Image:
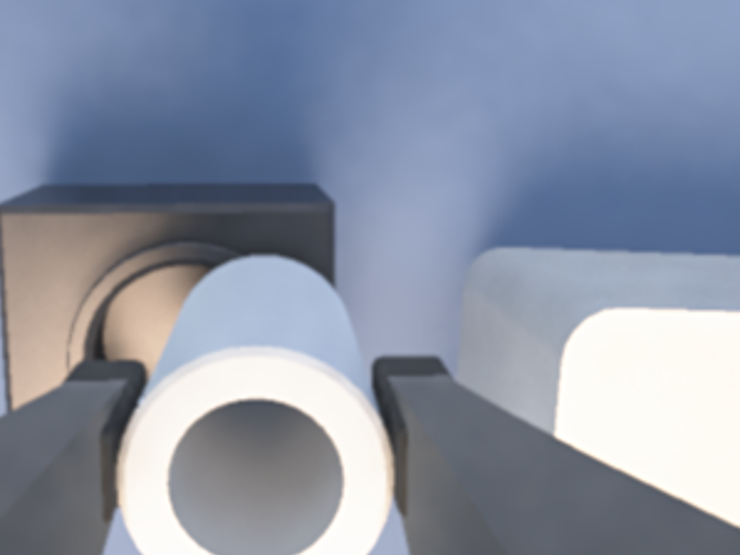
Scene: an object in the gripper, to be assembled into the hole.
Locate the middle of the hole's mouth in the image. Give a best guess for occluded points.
(188, 361)
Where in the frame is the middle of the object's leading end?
(263, 343)
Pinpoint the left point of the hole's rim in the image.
(91, 363)
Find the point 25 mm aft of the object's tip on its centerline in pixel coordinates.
(261, 386)
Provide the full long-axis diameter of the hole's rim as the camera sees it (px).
192
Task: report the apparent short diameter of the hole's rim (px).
184
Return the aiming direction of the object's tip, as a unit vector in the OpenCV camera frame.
[-0.04, -0.19, 0.98]
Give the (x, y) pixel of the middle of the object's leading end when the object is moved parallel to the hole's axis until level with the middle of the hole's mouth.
(263, 340)
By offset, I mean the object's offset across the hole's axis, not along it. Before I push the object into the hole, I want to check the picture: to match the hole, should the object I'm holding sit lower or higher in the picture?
lower
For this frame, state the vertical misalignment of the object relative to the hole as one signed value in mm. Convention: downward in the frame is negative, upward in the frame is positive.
+3 mm
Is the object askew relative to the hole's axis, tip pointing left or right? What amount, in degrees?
2.4° right
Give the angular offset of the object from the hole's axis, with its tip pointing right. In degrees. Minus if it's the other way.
+2.4
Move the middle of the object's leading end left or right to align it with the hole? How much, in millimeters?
13 mm left
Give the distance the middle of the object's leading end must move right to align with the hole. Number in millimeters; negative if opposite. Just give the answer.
-13
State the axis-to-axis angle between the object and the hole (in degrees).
2.5
